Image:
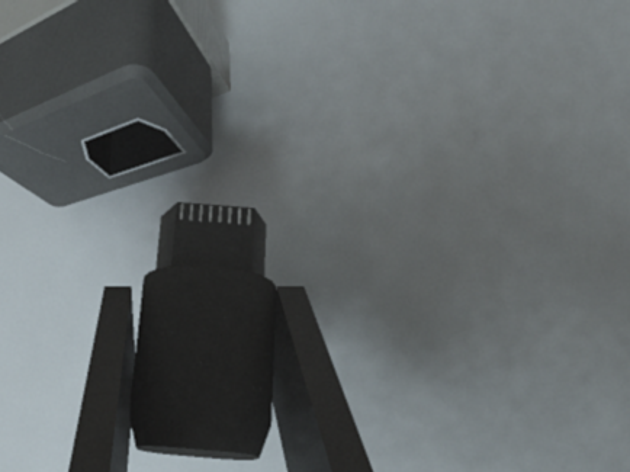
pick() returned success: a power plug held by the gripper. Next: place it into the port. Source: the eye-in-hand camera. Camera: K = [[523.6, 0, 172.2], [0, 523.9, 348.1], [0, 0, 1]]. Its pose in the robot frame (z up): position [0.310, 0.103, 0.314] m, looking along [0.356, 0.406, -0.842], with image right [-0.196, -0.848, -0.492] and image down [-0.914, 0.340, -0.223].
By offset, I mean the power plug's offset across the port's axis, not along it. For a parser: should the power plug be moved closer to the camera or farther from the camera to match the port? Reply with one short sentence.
It should be moved farther from the camera.
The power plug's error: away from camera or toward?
Toward the camera.
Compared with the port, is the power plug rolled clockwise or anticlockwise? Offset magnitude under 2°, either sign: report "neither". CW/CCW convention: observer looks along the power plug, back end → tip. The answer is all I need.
Clockwise
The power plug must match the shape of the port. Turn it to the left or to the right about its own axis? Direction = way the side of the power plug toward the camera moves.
Left
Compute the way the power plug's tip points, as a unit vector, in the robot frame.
[0.96, -0.29, -0.06]
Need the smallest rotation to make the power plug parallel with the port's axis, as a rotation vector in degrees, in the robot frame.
[-1, -3, 3]
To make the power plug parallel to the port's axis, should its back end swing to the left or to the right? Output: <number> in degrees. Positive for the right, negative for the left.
4
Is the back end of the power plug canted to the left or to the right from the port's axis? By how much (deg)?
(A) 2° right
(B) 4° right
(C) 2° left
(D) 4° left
D
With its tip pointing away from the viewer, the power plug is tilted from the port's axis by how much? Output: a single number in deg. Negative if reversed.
1
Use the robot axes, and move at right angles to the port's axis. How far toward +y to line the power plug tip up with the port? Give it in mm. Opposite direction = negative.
22.7
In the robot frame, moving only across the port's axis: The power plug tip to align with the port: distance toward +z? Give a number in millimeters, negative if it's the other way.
-1.2
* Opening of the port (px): (128, 148)
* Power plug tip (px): (213, 222)
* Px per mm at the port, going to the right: 4.0
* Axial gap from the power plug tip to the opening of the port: 26.8 mm
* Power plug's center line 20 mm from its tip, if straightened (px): (214, 312)
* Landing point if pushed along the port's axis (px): (211, 114)
